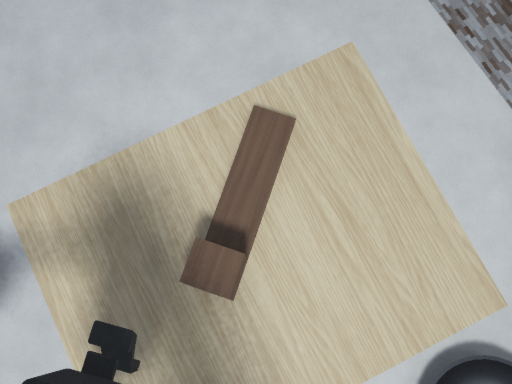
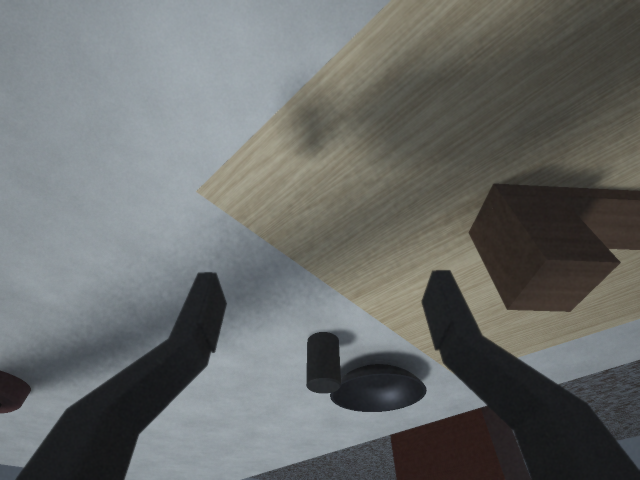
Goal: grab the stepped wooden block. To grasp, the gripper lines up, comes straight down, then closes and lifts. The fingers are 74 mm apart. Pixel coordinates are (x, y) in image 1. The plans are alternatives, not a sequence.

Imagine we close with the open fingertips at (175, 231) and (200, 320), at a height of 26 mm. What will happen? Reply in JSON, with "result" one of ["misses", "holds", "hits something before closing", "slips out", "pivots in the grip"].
{"result": "slips out"}

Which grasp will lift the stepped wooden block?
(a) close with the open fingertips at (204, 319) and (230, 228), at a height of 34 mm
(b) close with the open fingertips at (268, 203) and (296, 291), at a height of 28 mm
(a)

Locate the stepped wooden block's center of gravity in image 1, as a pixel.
(229, 234)

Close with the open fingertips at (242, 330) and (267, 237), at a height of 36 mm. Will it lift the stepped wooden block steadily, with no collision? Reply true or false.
false

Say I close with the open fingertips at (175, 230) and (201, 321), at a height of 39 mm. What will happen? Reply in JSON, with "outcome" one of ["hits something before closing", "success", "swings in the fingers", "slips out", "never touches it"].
{"outcome": "slips out"}

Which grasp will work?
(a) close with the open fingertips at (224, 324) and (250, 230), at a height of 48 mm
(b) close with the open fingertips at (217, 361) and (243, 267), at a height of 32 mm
(a)
